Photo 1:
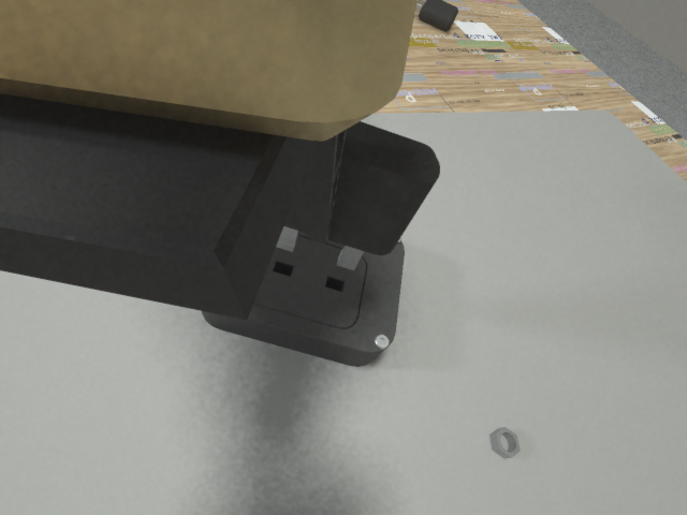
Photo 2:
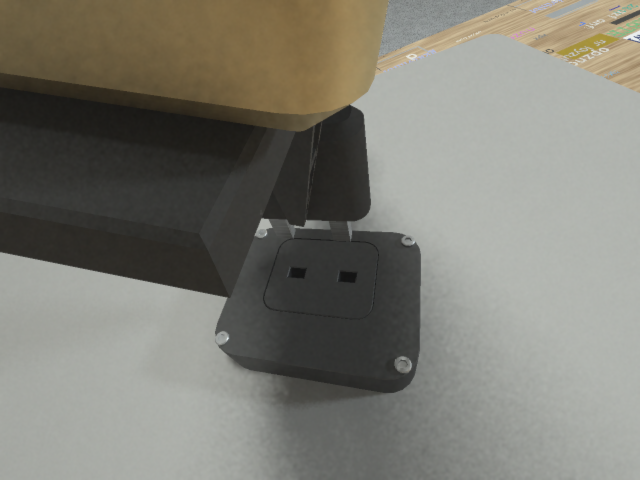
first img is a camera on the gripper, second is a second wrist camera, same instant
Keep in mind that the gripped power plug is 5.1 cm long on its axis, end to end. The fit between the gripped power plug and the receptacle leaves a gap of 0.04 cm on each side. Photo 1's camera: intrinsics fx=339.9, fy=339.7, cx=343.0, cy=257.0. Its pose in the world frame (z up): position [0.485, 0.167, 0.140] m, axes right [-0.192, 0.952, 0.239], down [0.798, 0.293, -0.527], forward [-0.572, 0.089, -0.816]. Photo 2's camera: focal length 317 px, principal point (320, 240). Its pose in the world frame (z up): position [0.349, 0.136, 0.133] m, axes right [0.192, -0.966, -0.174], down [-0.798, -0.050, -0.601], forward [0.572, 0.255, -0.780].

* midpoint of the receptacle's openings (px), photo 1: (309, 276)
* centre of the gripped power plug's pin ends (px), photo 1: (316, 255)
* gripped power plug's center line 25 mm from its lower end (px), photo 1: (331, 206)
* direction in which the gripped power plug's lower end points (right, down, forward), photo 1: [-0.25, 0.56, 0.79]
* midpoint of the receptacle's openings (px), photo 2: (321, 274)
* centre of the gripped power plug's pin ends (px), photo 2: (314, 235)
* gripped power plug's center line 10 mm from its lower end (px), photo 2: (308, 219)
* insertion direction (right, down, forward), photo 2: [0.17, 0.60, 0.78]
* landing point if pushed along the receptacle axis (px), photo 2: (323, 266)
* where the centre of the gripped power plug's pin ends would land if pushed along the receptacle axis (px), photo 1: (306, 283)

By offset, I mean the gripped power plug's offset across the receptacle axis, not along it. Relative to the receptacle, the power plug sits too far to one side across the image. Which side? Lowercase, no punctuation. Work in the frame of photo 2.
right

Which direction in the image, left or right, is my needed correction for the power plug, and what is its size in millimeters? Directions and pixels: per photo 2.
Left, 2.0 mm

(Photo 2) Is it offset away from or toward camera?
Away

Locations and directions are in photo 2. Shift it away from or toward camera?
Toward

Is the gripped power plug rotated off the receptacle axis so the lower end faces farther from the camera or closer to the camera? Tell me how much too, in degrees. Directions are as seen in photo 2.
1.9° farther
